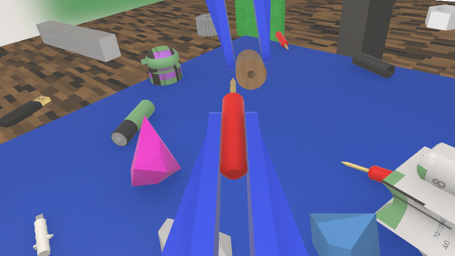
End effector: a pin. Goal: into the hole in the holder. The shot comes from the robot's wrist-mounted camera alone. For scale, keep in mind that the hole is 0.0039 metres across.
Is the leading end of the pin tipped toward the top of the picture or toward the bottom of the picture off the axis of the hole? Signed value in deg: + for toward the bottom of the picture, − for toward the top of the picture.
-17
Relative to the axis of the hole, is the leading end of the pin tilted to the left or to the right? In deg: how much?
Left, 1°
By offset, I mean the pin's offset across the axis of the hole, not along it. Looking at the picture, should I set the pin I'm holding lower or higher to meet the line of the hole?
lower
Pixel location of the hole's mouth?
[251, 74]
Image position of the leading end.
[232, 78]
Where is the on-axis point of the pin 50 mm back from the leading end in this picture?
[233, 153]
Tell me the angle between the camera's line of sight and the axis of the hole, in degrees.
12°
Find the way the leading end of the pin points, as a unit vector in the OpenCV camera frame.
[0.02, -0.64, 0.77]
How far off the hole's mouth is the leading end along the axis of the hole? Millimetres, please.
Can't tell exactly when looking along the axis: roughly 7 to 23 mm. A look from the side would settle it.
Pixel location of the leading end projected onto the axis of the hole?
[252, 80]
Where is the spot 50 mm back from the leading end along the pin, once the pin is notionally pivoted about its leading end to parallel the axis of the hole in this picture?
[230, 113]
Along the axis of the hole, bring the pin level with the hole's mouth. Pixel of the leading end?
[233, 72]
